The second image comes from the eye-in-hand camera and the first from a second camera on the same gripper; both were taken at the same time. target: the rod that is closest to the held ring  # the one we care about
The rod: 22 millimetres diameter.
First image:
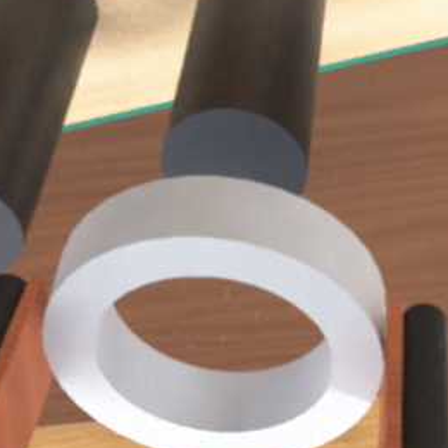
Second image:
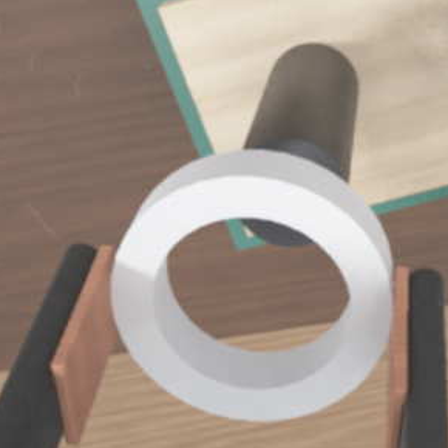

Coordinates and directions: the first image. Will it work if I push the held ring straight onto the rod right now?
Yes. It's lined up and straight, so push it straight on.

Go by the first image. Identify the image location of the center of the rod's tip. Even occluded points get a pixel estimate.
[234, 168]

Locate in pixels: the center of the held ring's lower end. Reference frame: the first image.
[223, 298]

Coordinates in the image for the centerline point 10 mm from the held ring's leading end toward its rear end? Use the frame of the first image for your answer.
[214, 355]

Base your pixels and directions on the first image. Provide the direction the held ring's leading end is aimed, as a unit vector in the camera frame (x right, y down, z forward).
[0.04, -0.74, 0.67]

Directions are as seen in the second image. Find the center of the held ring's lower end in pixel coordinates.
[260, 273]

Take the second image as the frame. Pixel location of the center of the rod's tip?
[288, 194]

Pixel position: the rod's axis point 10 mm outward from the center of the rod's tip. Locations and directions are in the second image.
[283, 217]

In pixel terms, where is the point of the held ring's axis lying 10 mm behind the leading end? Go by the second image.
[252, 304]

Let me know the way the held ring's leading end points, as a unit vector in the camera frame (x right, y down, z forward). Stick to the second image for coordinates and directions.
[0.02, -0.49, 0.87]

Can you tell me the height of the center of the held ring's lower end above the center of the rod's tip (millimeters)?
28

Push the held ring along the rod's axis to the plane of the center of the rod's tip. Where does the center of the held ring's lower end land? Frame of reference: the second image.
[278, 201]

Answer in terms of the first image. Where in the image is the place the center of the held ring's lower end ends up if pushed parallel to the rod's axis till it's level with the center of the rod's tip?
[246, 161]
